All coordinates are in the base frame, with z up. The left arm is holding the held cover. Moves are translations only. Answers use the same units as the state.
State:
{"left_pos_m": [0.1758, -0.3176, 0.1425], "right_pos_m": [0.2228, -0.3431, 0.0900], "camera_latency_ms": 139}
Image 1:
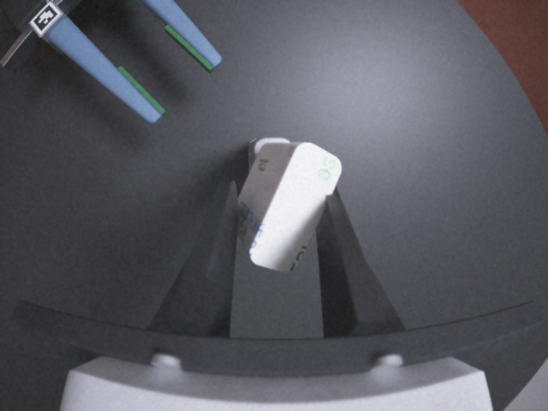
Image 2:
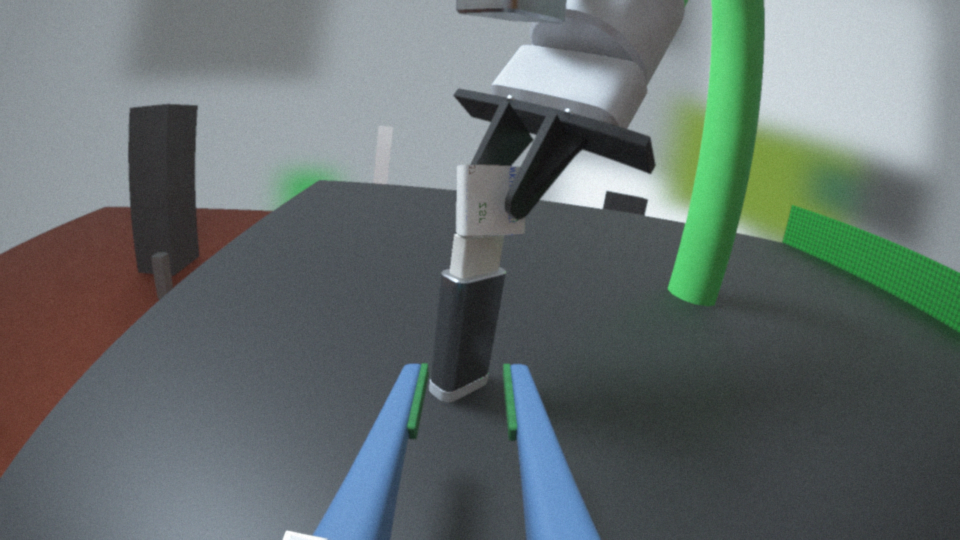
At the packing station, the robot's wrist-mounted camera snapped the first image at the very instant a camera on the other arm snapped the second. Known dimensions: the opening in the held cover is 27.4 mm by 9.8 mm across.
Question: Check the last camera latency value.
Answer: 139 ms
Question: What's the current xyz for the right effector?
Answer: [0.2228, -0.3431, 0.0900]
